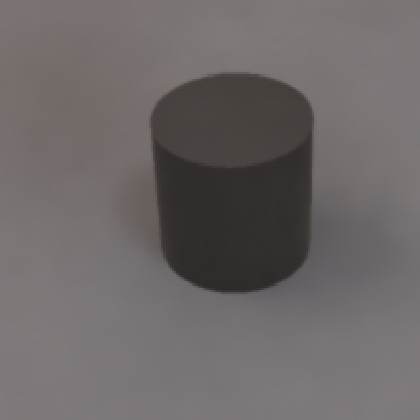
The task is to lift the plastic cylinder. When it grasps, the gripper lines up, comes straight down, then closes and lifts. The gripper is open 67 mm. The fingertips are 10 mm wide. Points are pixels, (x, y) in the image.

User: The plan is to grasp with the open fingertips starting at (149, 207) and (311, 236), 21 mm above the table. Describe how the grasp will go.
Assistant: It's held firmly, and lifts cleanly.
